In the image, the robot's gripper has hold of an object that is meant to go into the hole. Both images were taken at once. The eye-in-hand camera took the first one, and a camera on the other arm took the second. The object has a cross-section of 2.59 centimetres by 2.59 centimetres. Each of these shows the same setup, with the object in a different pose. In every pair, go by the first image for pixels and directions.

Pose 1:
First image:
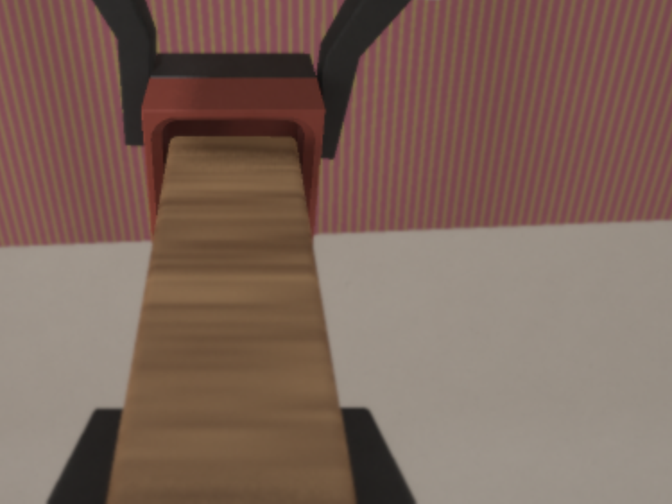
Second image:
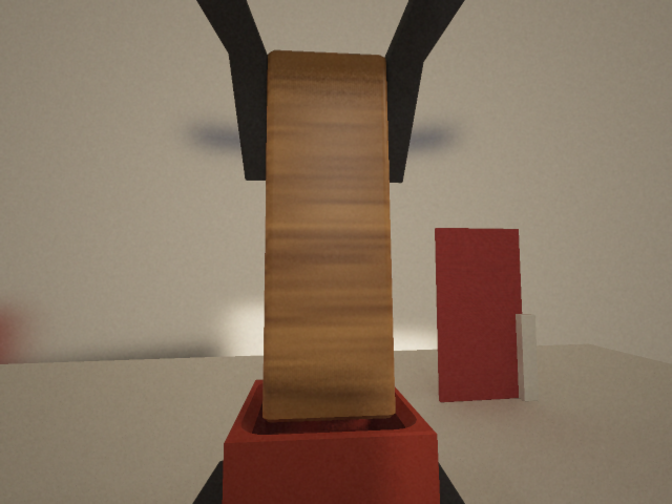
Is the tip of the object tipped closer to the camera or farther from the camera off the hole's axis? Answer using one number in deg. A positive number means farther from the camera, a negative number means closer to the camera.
0.0
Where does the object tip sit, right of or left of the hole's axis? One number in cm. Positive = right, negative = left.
0.00
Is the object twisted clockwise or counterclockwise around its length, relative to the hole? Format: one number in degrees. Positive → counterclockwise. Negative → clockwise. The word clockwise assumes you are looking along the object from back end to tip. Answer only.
0.0

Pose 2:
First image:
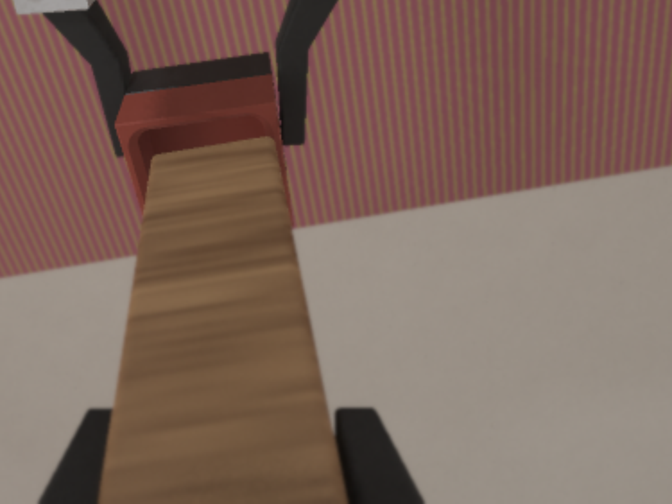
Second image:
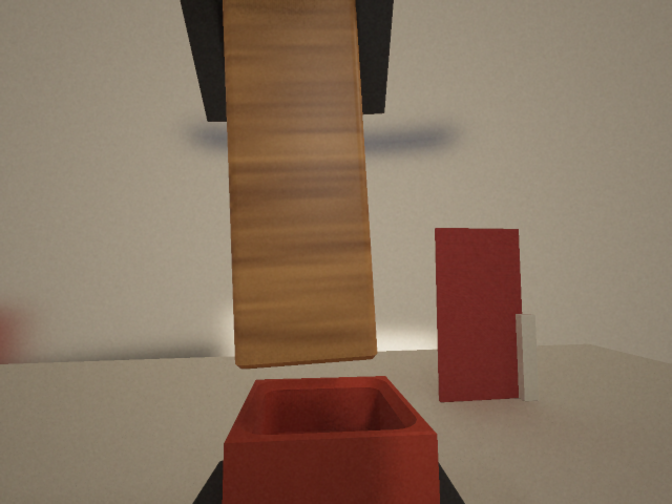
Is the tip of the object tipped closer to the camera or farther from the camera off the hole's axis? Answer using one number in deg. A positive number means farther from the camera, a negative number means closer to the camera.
2.7
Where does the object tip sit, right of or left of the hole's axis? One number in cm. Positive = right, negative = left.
0.32
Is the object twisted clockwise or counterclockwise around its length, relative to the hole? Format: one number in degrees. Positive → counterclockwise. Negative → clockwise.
0.0

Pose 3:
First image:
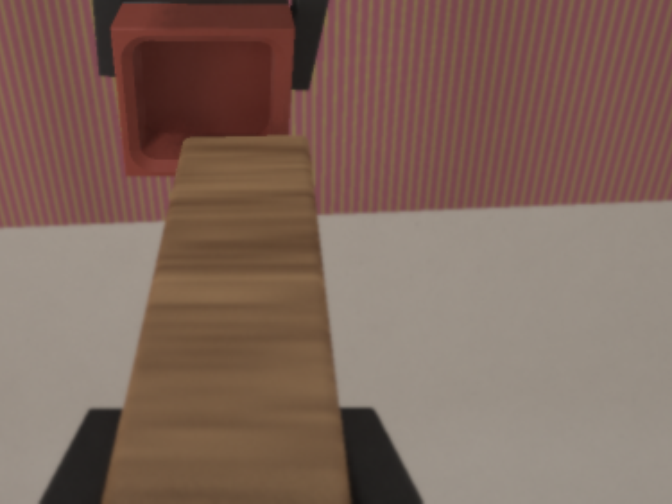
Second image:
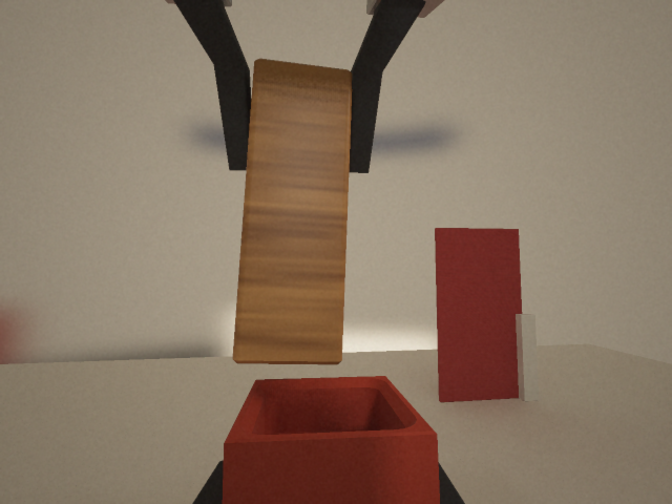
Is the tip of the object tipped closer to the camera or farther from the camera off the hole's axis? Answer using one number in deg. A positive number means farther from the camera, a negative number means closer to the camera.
-0.2
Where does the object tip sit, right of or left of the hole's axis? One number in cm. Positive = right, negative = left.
0.97
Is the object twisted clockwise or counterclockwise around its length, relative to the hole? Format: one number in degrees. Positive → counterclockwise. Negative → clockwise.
3.6

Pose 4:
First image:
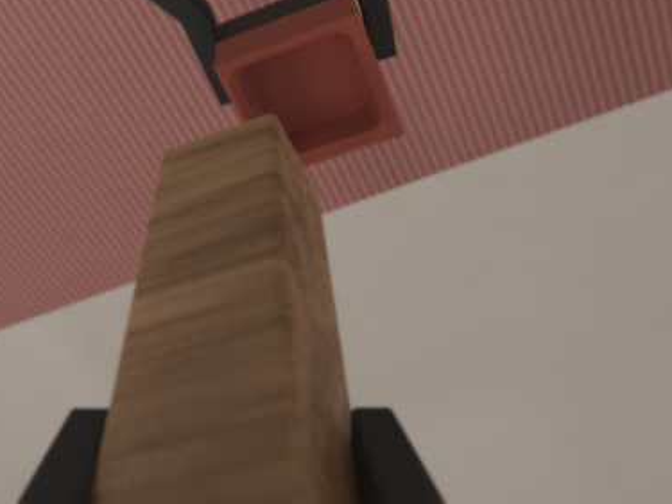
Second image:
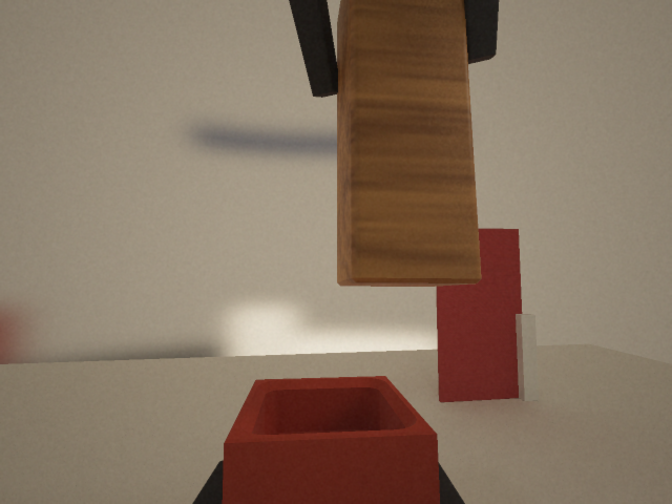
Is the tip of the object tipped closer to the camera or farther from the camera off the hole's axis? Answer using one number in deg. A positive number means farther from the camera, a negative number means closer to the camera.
-2.1
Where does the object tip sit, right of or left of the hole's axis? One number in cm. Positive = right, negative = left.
-1.71
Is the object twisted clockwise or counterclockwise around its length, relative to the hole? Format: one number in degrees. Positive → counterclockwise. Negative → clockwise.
1.3
